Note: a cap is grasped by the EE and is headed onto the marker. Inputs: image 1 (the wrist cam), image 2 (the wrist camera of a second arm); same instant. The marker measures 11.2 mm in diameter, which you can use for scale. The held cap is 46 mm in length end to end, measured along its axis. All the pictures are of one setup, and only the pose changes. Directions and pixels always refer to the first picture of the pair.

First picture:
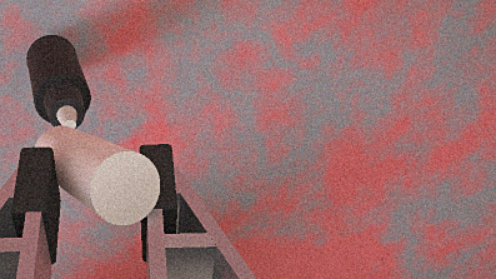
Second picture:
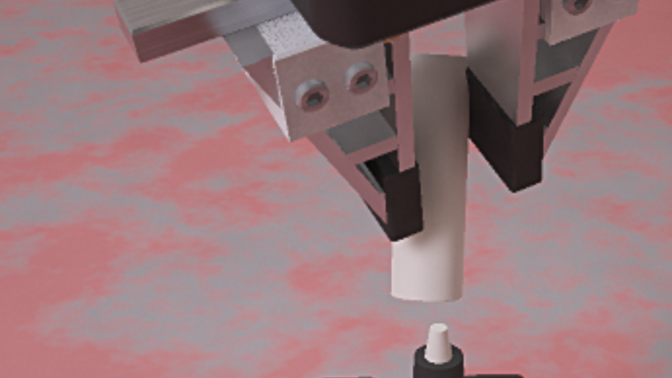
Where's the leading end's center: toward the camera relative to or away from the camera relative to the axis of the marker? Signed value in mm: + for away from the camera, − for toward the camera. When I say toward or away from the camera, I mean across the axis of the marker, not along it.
2.0
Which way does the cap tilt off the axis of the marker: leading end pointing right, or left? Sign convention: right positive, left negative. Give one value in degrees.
-14
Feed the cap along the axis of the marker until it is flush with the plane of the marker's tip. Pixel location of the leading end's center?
x=56, y=135
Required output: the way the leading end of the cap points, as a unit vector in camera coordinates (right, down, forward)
[-0.37, -0.08, 0.93]

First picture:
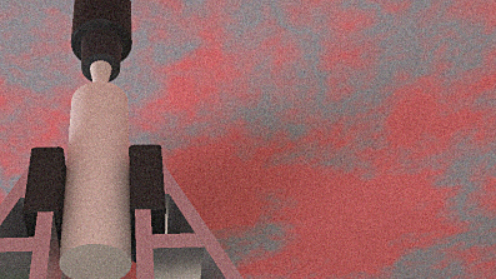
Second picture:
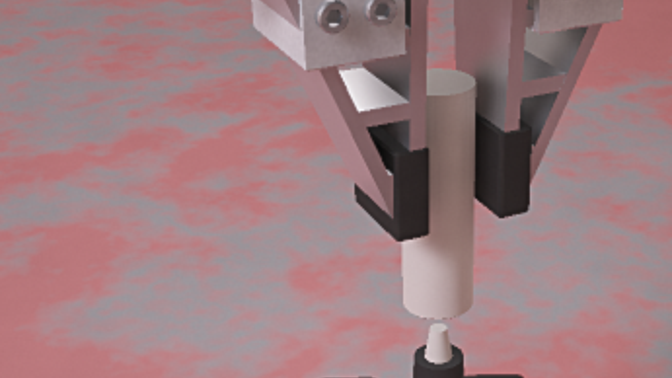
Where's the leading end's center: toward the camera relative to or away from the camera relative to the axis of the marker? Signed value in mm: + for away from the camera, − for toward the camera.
0.0
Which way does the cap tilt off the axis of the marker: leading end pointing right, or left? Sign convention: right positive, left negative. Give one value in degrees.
0
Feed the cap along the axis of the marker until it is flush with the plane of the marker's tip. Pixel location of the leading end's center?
x=100, y=86
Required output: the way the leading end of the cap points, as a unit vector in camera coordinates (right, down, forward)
[-0.02, -0.69, 0.72]

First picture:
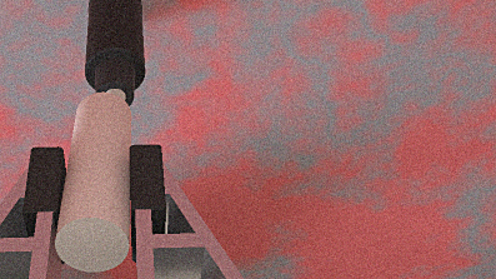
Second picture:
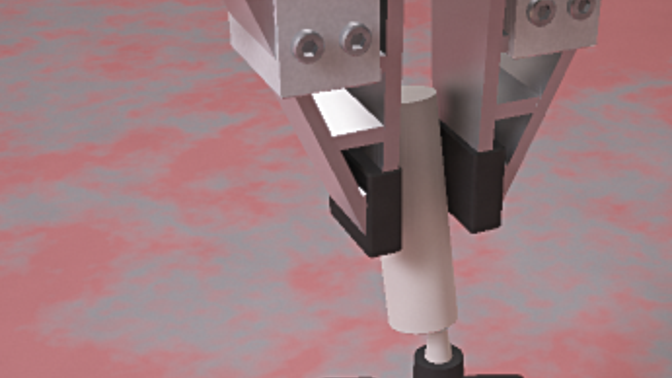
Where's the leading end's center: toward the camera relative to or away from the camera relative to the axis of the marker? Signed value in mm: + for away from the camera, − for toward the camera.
-1.0
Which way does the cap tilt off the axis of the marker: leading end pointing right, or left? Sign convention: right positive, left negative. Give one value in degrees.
2
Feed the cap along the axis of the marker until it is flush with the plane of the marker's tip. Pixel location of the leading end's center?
x=104, y=110
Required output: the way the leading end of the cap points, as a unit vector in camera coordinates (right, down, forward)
[0.01, -0.52, 0.85]

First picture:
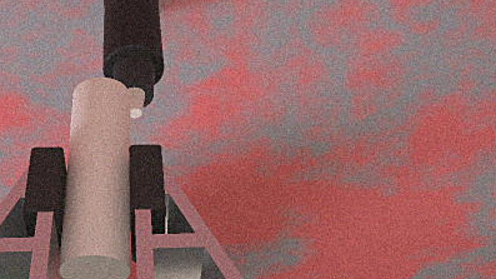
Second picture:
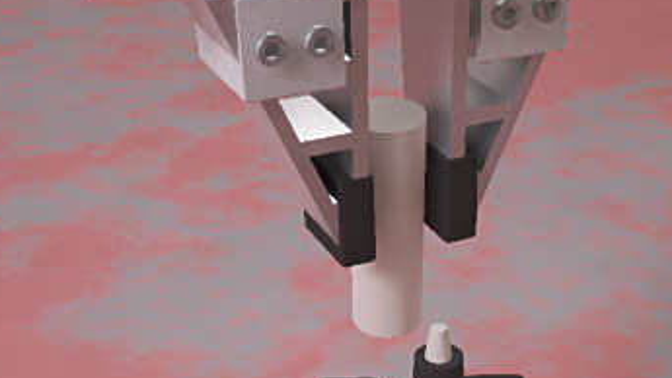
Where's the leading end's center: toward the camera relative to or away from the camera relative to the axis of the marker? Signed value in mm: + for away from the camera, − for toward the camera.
-6.7
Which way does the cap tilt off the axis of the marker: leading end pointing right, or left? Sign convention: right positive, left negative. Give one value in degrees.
1
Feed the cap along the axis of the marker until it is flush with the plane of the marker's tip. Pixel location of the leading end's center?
x=101, y=93
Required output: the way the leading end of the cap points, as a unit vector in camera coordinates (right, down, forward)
[0.00, -0.76, 0.65]

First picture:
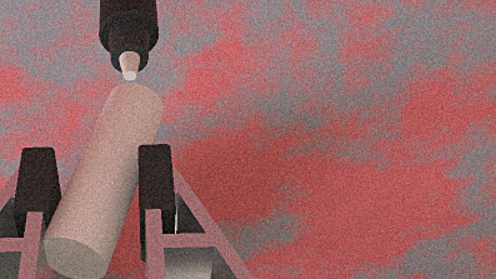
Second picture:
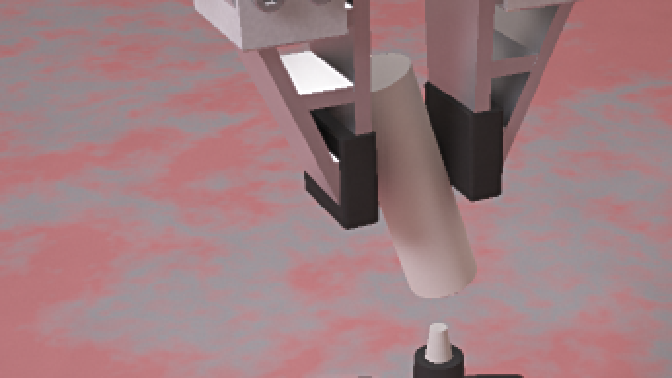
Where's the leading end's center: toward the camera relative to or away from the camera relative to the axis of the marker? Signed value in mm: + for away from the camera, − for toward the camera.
-0.4
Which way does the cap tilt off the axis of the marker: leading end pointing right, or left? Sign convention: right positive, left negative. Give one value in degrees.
17
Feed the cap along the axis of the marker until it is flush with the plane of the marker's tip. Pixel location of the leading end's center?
x=135, y=74
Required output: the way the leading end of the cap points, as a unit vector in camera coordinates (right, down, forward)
[0.28, -0.66, 0.70]

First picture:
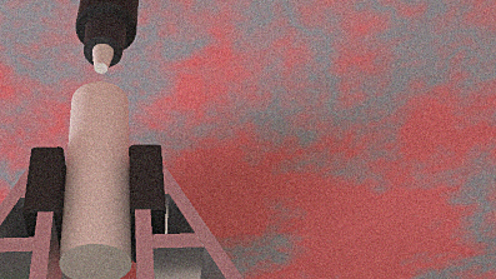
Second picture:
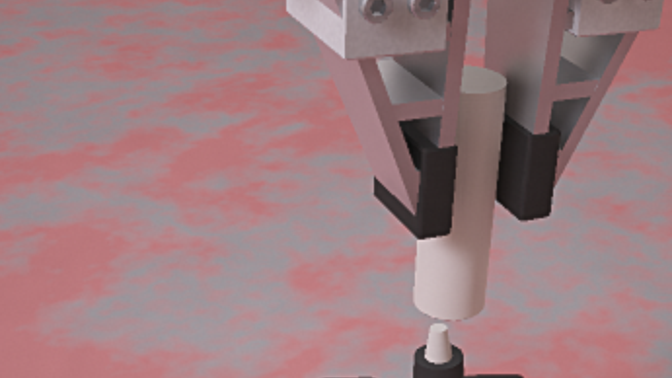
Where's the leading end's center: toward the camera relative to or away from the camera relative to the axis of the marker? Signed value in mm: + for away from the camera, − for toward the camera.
4.1
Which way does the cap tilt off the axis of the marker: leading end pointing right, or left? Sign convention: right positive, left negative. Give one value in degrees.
-4
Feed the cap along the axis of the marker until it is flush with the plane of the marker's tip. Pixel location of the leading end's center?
x=102, y=81
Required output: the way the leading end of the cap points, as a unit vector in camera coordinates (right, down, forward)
[-0.02, -0.69, 0.72]
